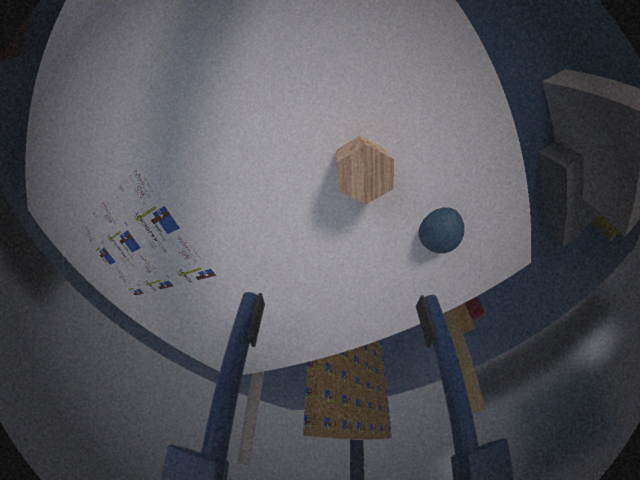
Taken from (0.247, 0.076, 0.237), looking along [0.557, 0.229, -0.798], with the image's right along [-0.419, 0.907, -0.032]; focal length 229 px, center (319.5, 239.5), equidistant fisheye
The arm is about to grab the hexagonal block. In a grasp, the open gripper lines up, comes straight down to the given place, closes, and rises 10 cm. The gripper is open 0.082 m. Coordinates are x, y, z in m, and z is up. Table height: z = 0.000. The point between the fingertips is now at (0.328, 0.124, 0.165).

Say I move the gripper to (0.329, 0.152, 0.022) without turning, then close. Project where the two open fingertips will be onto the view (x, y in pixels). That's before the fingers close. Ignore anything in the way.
(320, 197) and (396, 200)

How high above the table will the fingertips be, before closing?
0.022 m

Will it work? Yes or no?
No
